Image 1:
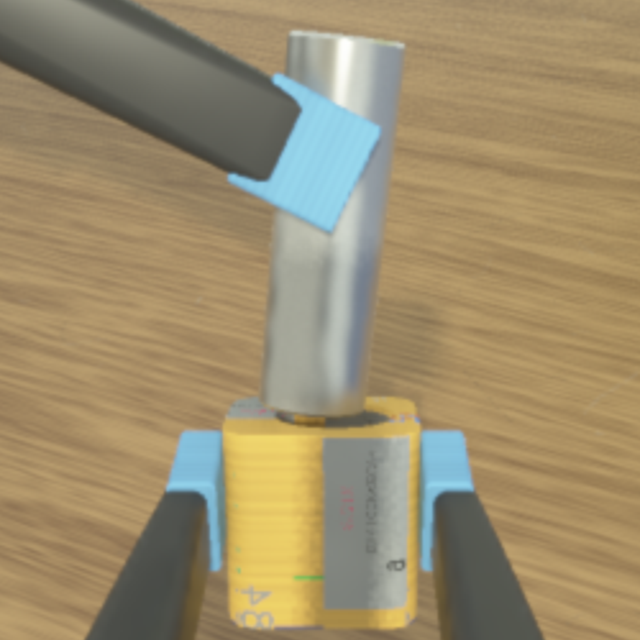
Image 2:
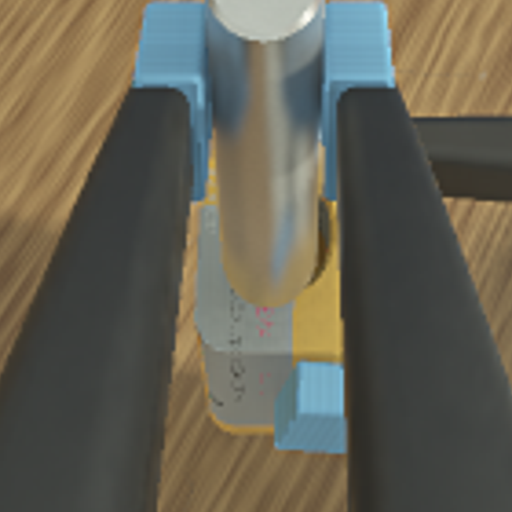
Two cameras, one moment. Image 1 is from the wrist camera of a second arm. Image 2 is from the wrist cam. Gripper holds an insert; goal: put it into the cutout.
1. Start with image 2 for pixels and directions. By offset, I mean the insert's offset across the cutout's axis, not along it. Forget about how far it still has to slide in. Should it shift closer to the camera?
No
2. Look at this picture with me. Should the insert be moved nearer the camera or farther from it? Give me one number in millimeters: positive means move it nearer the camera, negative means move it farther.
-5.0 mm
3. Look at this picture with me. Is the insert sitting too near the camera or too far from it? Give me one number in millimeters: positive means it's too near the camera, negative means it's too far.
+5.0 mm
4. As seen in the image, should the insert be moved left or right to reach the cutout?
Right
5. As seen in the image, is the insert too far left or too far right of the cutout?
Too far left
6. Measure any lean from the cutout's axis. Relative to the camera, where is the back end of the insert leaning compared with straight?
Away from the camera
